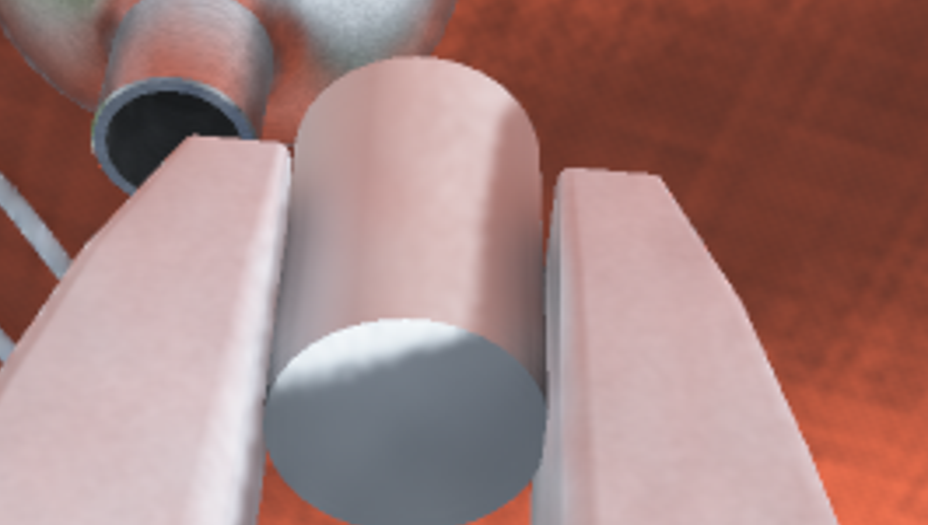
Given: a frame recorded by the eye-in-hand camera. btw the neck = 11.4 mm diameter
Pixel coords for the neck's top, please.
(174, 146)
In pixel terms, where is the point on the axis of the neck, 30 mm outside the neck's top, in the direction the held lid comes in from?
(107, 458)
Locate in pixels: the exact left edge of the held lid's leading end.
(295, 141)
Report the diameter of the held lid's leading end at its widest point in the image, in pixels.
244 px
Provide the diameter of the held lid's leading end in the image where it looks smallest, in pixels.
199 px
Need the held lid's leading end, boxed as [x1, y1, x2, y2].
[295, 54, 539, 255]
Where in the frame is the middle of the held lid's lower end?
(417, 158)
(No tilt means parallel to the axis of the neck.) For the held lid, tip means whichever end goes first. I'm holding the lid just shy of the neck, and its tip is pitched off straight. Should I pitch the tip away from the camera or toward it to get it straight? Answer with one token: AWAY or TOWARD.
TOWARD
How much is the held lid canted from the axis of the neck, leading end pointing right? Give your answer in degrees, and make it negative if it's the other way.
-1
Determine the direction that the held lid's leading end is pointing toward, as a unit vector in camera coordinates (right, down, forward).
[-0.03, -0.61, 0.79]
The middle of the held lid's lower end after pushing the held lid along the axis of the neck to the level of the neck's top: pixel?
(417, 153)
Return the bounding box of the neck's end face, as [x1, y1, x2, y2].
[90, 78, 258, 211]
